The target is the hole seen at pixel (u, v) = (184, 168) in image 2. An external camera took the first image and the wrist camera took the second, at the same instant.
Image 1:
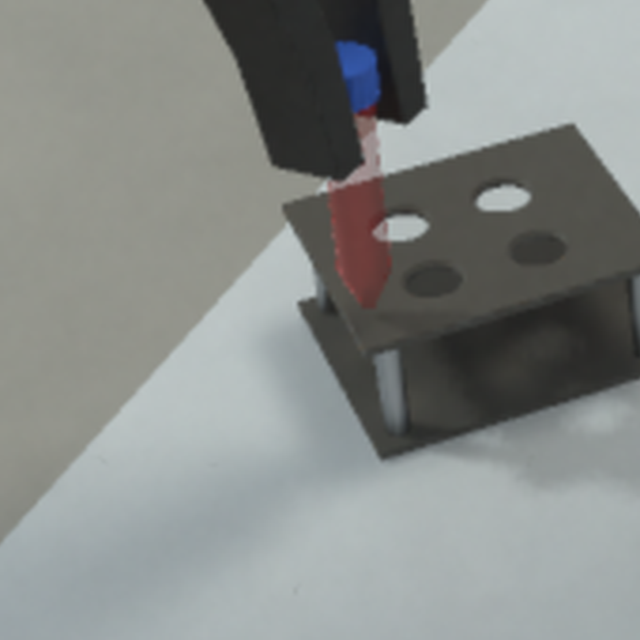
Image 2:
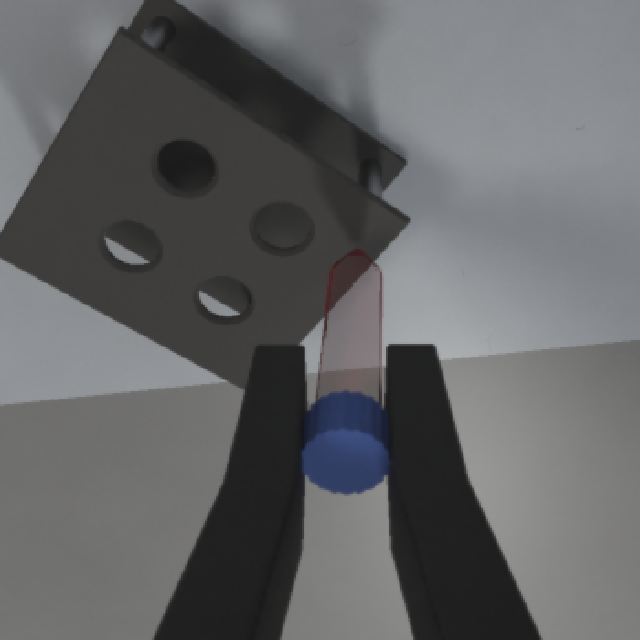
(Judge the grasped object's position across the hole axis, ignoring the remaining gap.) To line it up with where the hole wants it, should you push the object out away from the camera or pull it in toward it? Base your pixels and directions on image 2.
Pull in

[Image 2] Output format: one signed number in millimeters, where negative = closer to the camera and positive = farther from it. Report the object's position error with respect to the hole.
8.8

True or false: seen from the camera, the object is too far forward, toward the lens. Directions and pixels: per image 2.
False

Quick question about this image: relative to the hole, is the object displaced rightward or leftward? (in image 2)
It's displaced rightward.

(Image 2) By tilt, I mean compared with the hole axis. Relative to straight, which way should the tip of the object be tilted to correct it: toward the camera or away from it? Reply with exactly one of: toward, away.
toward
